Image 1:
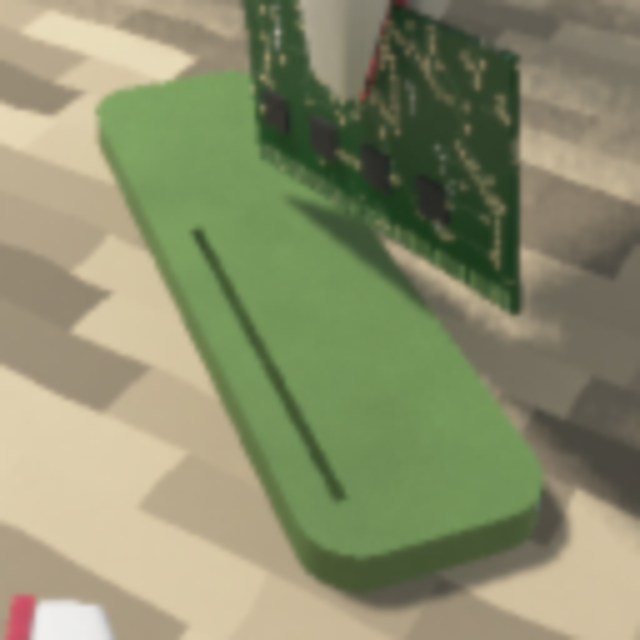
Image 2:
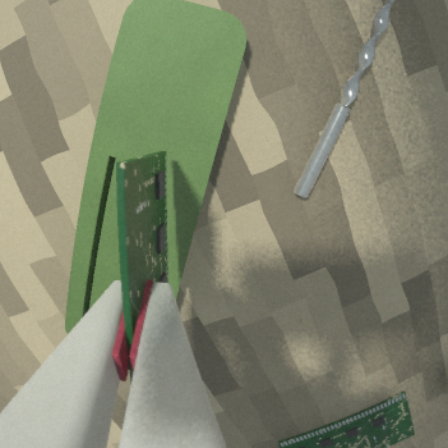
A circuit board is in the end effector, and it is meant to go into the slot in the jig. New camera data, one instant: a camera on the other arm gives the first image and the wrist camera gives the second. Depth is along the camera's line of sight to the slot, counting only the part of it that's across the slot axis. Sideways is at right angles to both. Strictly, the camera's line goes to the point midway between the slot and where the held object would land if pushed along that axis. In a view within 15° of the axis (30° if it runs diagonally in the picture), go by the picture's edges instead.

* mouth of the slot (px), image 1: [260, 348]
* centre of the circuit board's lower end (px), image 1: [376, 227]
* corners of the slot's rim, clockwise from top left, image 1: [192, 233], [203, 231], [346, 493], [333, 497]
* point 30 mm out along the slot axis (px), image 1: [264, 202]
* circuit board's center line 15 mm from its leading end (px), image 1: [371, 151]
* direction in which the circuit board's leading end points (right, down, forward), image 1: [0.11, 0.88, 0.46]
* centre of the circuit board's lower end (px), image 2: [165, 263]
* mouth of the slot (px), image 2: [94, 251]
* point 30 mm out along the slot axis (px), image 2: [65, 296]
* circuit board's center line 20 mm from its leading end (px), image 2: [152, 288]
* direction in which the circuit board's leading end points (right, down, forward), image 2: [-0.01, -0.04, 1.00]
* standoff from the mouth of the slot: 12.1 mm
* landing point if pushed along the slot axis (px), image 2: [169, 246]
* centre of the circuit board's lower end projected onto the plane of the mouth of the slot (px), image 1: [372, 282]
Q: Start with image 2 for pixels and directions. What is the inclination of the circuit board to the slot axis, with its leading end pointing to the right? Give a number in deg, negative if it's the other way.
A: 6
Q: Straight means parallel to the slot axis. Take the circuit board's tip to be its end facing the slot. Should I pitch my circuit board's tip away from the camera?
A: No.
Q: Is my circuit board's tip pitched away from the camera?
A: Yes.
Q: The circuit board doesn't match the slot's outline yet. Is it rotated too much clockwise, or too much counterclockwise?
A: It's rotated too much counterclockwise.
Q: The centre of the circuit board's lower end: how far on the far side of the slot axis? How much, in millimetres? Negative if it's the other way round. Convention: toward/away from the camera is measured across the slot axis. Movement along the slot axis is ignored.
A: -14.4
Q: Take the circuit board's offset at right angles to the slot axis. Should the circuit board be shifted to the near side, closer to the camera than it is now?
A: No
